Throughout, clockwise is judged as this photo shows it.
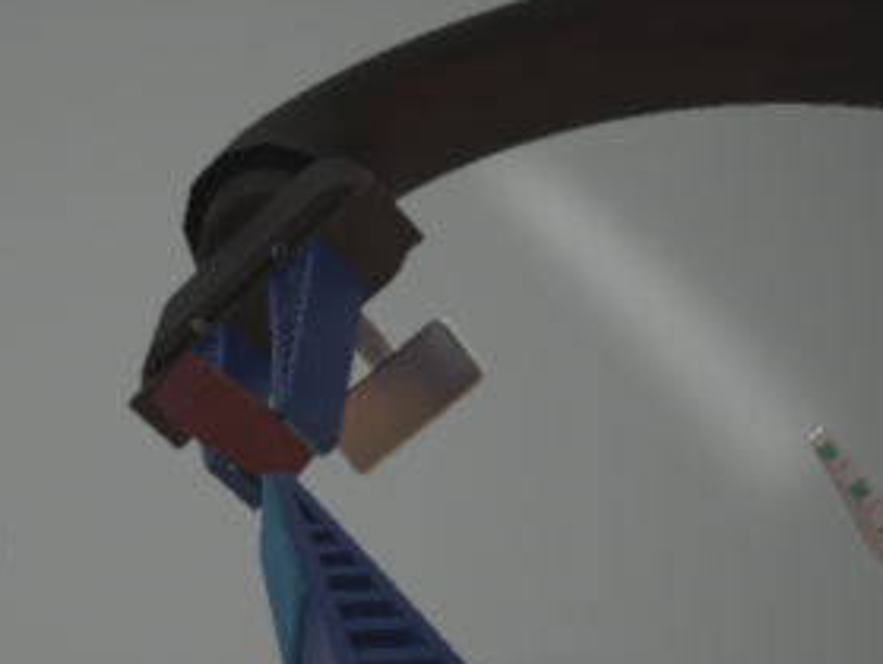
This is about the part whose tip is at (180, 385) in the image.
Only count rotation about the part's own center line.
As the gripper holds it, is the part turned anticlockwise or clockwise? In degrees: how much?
17° anticlockwise
